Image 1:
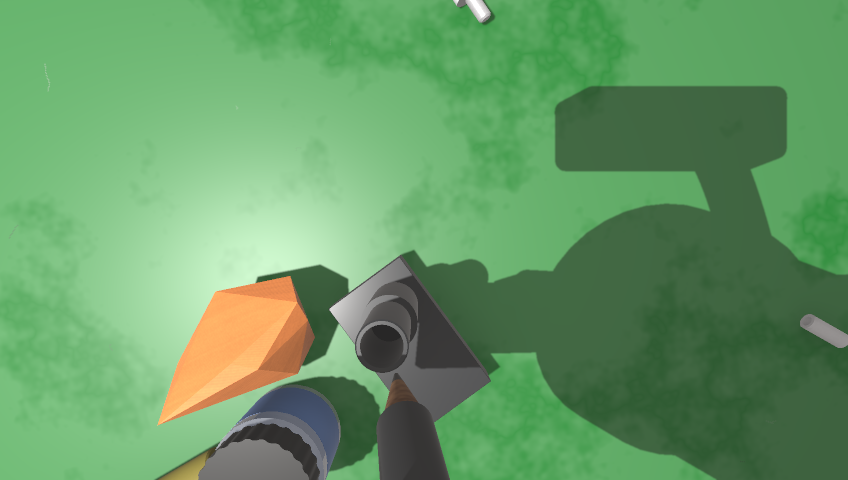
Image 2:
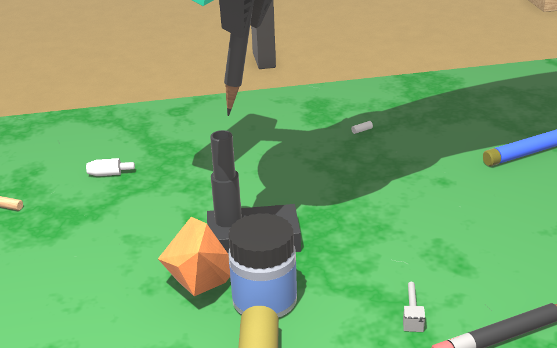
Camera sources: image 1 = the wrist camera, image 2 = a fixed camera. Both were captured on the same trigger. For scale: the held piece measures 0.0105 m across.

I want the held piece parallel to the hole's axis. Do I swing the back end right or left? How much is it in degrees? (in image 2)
11° left
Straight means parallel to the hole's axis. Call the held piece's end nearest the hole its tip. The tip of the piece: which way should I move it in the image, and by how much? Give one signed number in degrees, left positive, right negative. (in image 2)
-11°
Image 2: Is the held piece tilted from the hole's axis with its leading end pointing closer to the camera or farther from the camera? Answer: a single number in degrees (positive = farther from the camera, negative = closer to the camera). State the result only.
-1
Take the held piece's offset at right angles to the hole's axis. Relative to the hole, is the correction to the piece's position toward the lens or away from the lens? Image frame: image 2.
Toward the lens
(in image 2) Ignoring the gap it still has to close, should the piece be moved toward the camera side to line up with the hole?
Yes
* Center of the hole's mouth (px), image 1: [381, 346]
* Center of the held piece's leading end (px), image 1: [396, 374]
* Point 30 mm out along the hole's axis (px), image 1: [369, 385]
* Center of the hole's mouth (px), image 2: [221, 135]
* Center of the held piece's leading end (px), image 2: [228, 115]
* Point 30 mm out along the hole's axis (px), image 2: [217, 90]
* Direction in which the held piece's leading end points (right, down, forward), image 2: [-0.16, 0.86, 0.49]
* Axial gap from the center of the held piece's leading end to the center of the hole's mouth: 12.4 mm
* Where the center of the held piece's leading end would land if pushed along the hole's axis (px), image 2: [229, 133]
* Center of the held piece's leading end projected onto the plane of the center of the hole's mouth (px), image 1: [398, 359]
